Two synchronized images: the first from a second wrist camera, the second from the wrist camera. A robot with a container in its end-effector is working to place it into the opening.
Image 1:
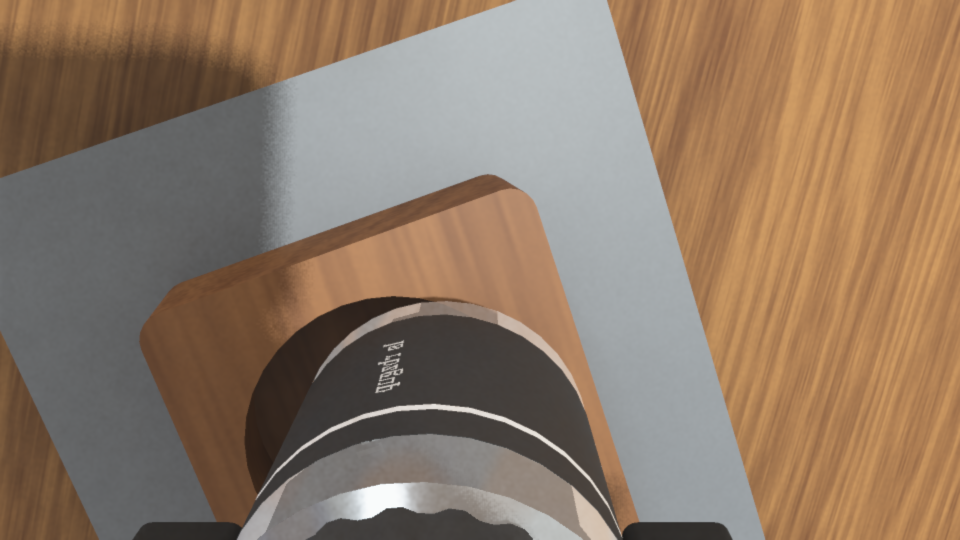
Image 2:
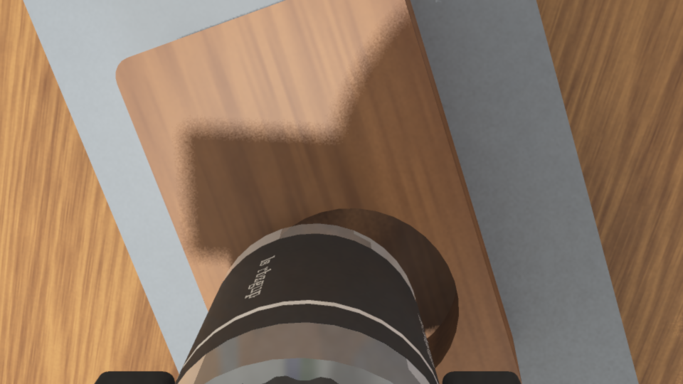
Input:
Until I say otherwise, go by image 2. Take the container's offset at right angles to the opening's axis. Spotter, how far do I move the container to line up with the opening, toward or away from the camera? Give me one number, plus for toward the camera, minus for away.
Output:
+3 mm
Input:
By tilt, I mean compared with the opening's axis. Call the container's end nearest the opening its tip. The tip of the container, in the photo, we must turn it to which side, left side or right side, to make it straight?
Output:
right
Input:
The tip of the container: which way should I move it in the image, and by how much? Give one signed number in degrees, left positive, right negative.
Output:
-7.3°
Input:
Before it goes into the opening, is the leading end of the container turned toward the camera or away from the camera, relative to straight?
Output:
away
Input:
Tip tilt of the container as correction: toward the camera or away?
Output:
As correction, the tip should be tilted 4.5° toward the camera.
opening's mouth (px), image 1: (392, 437)
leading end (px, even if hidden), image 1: (444, 432)
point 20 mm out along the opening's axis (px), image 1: (403, 503)
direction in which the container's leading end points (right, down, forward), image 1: [0.00, -0.22, 0.97]
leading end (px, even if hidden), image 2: (316, 316)
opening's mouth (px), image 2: (354, 306)
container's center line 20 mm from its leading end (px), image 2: (312, 369)
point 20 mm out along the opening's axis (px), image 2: (338, 361)
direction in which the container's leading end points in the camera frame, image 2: [0.00, -0.22, 0.97]
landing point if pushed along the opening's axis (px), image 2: (319, 310)
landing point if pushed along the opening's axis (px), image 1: (442, 426)
